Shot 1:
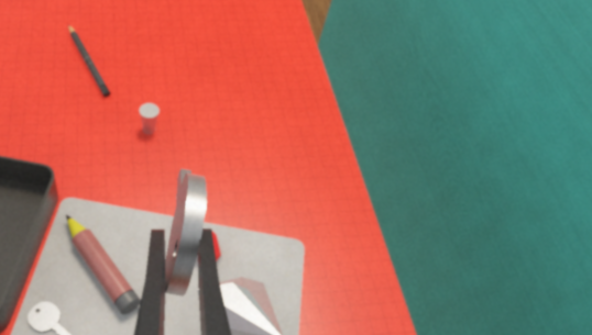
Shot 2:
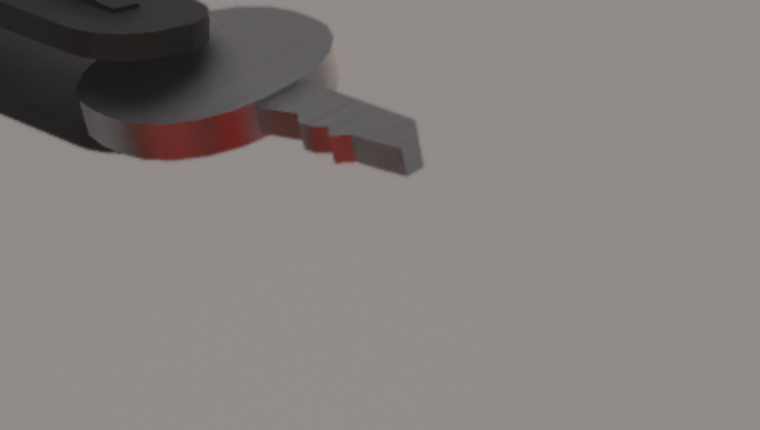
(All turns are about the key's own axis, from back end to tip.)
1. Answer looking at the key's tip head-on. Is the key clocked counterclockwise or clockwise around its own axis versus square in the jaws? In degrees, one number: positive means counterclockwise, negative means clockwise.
13
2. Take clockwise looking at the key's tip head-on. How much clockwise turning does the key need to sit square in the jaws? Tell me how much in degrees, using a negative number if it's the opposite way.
13
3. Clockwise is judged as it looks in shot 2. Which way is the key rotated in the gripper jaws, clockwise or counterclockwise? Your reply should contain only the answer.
Counterclockwise
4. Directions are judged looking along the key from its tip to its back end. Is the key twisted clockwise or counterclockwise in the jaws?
Counterclockwise
